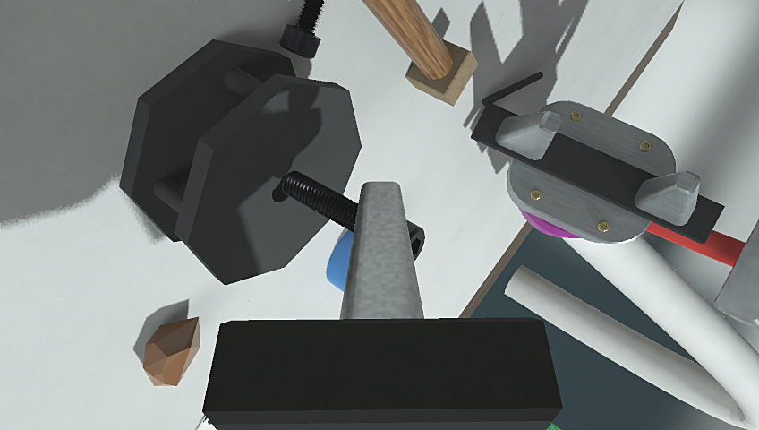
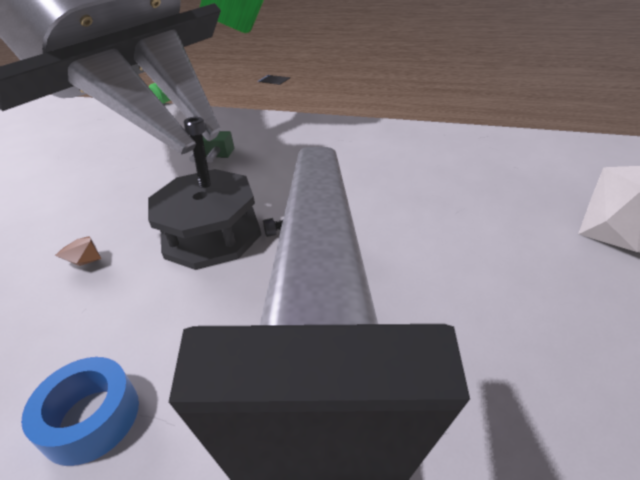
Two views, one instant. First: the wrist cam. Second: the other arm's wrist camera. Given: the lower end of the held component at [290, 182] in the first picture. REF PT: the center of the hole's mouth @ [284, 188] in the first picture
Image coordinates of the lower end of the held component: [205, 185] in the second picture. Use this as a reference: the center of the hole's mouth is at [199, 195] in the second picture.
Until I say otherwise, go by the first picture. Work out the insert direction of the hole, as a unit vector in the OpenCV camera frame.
[-0.77, -0.49, 0.40]

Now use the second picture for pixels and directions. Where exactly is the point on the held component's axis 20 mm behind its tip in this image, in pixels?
[198, 148]

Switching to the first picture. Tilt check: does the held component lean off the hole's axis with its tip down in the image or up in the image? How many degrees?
4° down

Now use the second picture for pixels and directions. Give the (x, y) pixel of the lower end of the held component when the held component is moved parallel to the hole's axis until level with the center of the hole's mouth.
[206, 191]

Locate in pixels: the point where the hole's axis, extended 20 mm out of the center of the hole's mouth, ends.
[189, 160]

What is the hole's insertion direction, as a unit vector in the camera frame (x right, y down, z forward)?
[0.08, 0.78, 0.63]

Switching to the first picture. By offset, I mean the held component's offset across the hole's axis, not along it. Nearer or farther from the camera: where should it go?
farther

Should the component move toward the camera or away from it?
away

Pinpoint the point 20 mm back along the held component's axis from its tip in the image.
[358, 219]

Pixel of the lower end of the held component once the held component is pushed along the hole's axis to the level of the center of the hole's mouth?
[280, 175]

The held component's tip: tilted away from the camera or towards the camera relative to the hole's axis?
Away

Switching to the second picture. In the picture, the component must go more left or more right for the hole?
More left

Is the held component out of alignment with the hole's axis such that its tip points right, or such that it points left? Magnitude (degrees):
5° left

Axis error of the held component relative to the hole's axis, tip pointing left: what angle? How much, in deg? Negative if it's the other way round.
5
